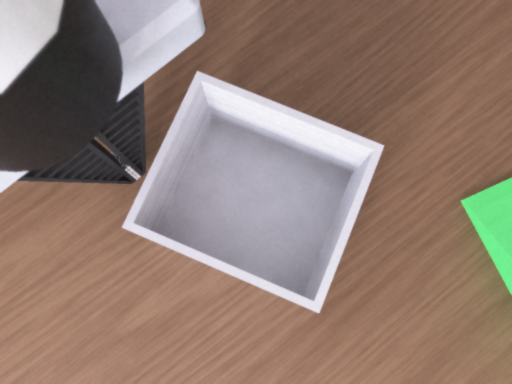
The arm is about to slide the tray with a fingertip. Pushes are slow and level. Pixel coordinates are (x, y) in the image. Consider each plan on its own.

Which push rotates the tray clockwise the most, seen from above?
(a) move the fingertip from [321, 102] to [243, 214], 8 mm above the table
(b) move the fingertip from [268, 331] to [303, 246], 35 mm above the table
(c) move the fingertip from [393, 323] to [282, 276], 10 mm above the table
(c)

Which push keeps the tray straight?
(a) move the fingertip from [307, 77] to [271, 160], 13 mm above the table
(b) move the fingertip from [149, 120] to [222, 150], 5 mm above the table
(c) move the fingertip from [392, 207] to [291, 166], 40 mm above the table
(a)

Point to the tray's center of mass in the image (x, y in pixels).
[255, 198]
